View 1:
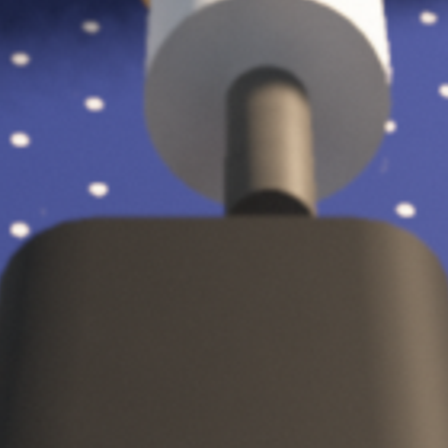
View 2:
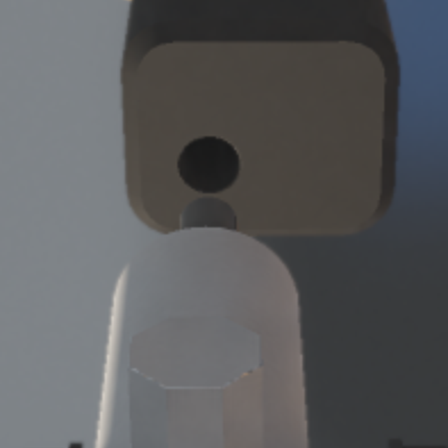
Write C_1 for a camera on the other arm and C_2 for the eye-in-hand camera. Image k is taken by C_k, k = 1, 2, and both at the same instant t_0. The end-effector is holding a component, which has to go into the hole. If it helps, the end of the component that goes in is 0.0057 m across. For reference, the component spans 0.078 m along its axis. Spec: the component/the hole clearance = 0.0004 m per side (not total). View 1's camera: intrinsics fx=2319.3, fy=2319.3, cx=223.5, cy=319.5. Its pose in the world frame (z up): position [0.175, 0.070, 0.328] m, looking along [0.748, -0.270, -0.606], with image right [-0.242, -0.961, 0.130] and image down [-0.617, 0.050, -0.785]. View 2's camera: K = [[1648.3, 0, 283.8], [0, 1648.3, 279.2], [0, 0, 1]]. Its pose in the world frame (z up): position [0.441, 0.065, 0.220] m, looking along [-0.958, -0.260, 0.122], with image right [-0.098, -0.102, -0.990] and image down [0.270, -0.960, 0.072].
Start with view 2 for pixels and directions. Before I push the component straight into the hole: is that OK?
Yes. It's lined up and straight, so push it straight in.
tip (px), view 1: x=270, y=227
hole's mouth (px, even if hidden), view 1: x=277, y=342
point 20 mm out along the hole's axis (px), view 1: x=271, y=173
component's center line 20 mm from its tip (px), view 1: x=266, y=82
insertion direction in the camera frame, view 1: [0.00, 0.53, -0.85]
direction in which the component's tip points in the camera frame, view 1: [0.00, 0.53, -0.85]
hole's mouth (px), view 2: x=209, y=164
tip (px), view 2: x=208, y=220
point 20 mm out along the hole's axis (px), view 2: x=207, y=256
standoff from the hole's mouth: 13.1 mm
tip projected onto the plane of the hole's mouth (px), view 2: x=209, y=163
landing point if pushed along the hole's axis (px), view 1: x=274, y=342
